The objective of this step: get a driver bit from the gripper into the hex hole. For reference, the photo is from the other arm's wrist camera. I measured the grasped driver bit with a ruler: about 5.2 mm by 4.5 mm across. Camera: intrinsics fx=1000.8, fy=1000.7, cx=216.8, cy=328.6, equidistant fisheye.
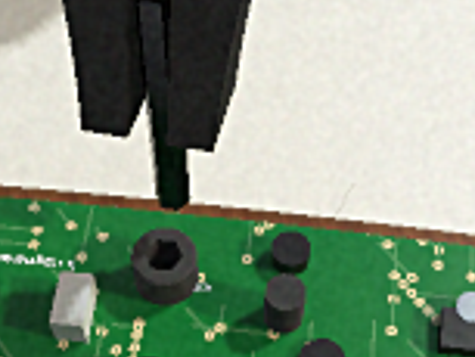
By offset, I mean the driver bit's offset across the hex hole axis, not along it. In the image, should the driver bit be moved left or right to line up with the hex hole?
Left
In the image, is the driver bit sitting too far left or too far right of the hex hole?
Right
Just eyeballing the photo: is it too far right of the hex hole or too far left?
It's too far right.
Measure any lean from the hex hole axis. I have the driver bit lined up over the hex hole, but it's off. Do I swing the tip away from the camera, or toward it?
Away from the camera.
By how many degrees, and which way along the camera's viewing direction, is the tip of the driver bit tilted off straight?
4° toward the camera
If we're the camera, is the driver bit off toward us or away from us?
away from us
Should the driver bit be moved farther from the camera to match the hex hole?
No
